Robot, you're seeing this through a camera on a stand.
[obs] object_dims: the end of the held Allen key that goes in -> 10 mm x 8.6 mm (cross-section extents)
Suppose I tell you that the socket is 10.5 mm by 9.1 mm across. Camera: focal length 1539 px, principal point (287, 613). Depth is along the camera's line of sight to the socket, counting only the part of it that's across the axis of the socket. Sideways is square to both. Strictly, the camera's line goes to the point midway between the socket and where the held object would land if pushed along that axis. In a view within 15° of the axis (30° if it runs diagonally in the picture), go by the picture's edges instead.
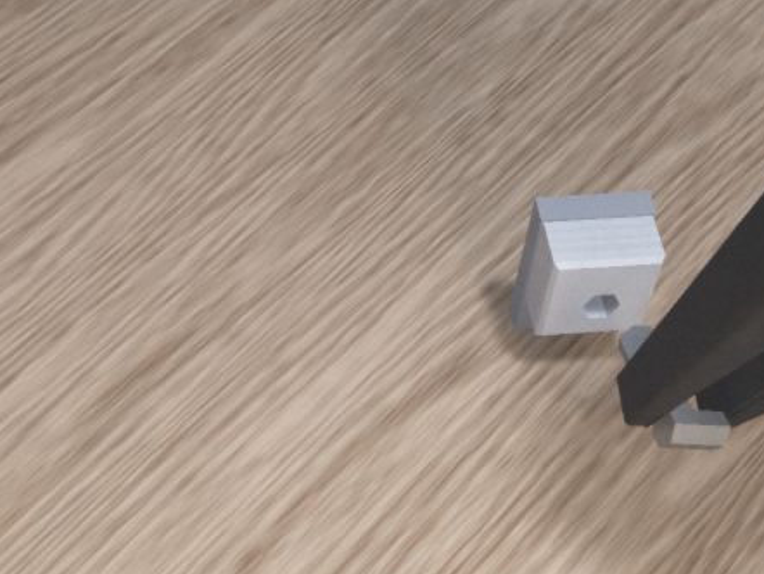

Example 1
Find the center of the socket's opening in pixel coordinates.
(600, 306)
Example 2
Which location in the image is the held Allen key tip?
(634, 336)
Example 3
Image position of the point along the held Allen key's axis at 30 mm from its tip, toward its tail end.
(676, 421)
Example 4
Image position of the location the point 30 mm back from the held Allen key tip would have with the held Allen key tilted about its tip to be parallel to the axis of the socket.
(661, 430)
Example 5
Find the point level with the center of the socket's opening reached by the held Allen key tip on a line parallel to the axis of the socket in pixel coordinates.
(620, 290)
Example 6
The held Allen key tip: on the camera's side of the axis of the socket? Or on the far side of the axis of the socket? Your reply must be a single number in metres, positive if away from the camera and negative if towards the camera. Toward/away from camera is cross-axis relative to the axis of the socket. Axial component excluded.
-0.0040
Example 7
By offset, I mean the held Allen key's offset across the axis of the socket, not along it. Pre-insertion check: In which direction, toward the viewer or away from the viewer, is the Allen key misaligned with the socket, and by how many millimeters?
Toward the viewer, 4.0 mm
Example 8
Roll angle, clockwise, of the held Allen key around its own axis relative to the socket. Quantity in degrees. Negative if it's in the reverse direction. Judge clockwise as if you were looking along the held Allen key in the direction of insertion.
17
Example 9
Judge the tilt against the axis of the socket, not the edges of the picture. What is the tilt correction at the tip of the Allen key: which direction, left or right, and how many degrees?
Right, 8°
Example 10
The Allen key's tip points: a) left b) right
a
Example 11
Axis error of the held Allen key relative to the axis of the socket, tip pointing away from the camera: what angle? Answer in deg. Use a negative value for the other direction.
2
